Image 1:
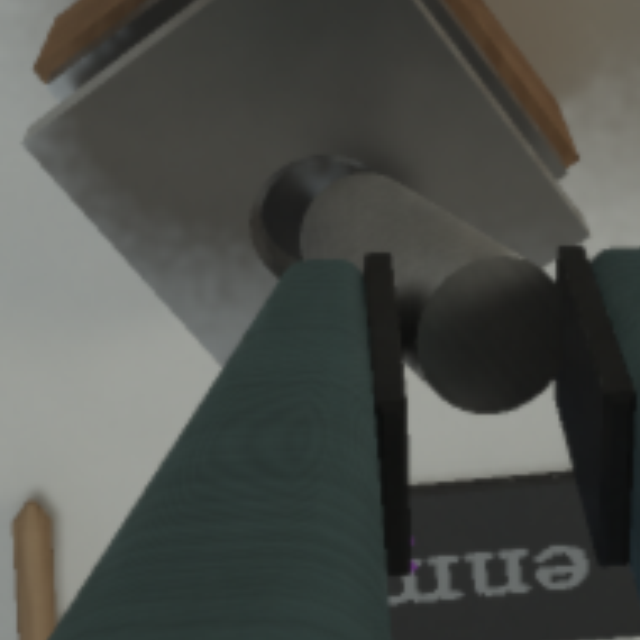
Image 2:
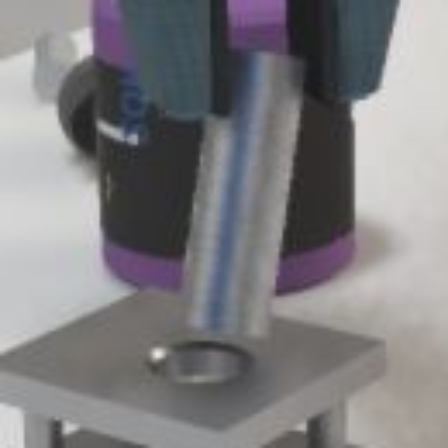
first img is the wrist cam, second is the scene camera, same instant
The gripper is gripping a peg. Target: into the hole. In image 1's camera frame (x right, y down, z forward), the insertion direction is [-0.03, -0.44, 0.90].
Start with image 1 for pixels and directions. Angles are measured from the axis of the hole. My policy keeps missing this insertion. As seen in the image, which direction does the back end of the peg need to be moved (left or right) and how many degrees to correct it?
Left, 14 degrees
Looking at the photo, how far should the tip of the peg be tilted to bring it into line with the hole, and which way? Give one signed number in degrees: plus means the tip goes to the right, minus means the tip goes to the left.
14°
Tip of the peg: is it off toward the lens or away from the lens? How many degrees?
Away from the lens, 11°
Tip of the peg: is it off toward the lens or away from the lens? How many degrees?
Away from the lens, 11°
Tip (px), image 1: (362, 237)
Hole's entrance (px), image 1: (325, 225)
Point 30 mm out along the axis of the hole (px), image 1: (329, 386)
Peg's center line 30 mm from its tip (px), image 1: (474, 321)
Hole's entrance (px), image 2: (199, 360)
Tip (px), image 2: (222, 328)
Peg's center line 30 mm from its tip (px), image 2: (256, 87)
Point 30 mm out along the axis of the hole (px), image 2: (190, 126)
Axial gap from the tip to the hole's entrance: 4 mm
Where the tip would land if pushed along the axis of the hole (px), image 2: (223, 356)
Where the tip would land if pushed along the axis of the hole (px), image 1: (361, 220)
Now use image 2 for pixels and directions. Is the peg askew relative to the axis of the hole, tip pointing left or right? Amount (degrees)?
Left, 10 deg
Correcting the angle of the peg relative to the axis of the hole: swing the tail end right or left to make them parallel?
Left
